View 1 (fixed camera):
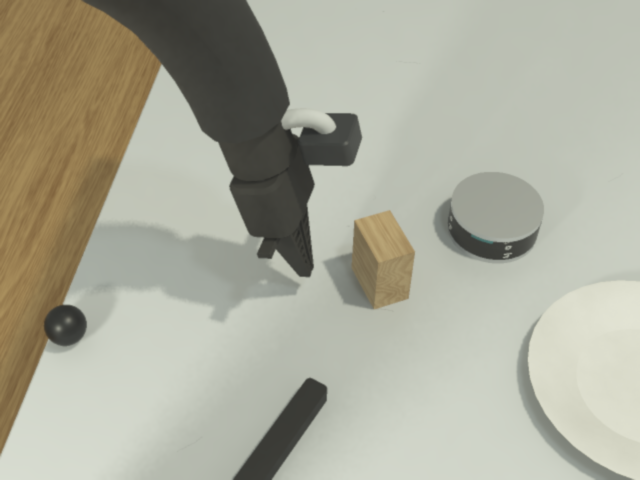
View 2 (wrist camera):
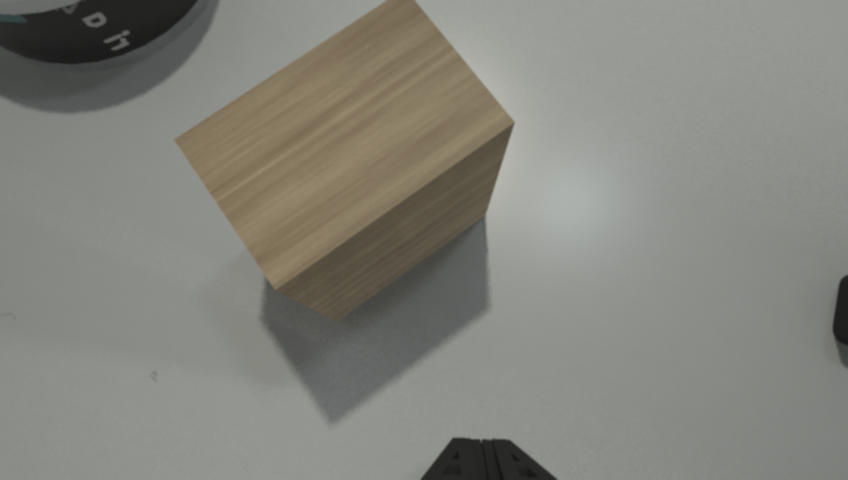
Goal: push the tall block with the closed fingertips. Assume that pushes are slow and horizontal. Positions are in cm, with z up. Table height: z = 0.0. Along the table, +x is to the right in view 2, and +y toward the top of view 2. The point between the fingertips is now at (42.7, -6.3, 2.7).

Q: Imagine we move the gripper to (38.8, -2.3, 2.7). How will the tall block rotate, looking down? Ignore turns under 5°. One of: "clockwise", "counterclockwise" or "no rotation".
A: clockwise

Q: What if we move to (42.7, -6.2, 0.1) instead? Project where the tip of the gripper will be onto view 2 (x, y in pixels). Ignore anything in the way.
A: (473, 442)
